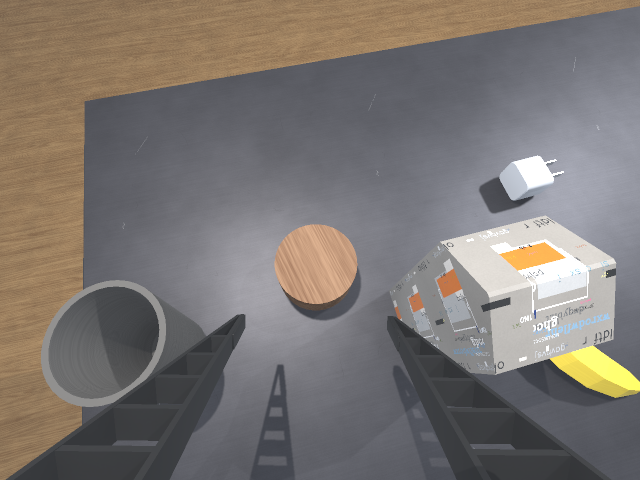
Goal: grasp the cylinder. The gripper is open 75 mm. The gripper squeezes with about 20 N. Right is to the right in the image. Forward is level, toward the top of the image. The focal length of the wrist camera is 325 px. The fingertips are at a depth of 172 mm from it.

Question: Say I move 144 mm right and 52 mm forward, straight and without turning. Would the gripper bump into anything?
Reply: Yes.
